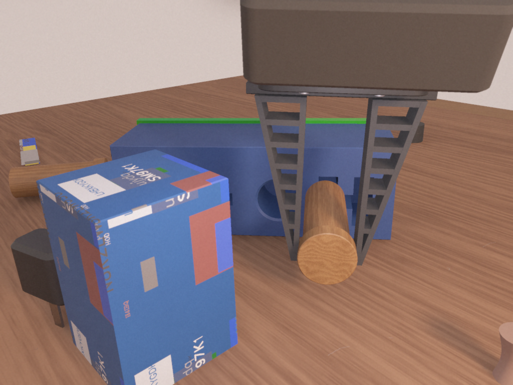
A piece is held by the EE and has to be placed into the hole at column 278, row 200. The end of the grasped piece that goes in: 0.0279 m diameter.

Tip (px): [324, 198]
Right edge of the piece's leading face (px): [344, 200]
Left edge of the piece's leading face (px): [305, 197]
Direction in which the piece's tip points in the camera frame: [0.12, -0.39, 0.91]
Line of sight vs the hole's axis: 25°
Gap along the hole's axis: 0.2 mm
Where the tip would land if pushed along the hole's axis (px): [324, 198]
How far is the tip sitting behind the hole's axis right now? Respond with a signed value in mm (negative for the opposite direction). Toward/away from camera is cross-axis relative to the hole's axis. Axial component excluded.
-4.2
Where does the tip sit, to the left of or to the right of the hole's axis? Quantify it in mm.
32.8 mm right
